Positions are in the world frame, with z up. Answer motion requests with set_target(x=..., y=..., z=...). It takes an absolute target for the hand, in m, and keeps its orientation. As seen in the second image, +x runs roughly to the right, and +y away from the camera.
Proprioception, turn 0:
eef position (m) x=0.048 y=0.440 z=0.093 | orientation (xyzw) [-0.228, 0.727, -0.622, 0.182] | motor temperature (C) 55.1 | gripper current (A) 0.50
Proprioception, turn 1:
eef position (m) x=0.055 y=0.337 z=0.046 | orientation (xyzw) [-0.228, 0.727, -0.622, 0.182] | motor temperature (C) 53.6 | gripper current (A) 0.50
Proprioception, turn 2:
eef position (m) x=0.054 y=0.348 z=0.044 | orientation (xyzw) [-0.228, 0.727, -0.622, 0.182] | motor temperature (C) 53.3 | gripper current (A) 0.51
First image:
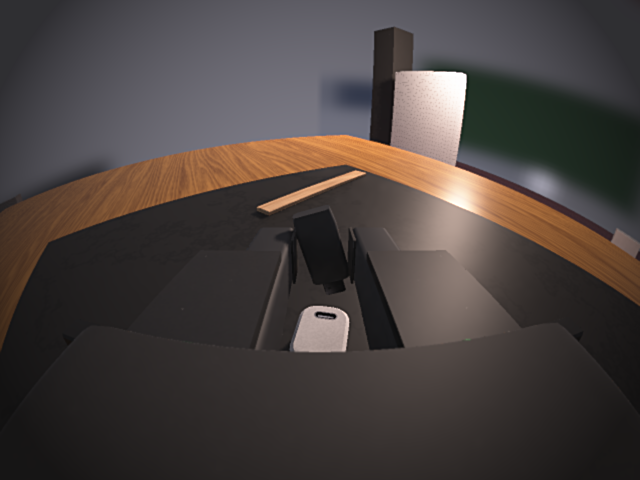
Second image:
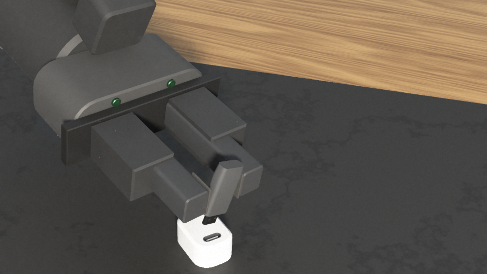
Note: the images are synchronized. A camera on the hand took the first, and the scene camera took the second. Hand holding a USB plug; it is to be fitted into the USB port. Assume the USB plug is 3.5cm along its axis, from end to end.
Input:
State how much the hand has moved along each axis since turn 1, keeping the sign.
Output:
x=-0.001 y=0.011 z=-0.002

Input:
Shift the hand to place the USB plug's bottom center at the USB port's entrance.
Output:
set_target(x=0.056, y=0.351, z=0.032)

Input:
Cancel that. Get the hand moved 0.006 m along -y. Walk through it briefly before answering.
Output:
Now at x=0.054 y=0.348 z=0.044
Move by x=0.000 y=-0.006 z=0.000
x: 0.054 + 0.000 = 0.054
y: 0.348 - 0.006 = 0.342
z: 0.044 + 0.000 = 0.044
So: set_target(x=0.054, y=0.342, z=0.044)
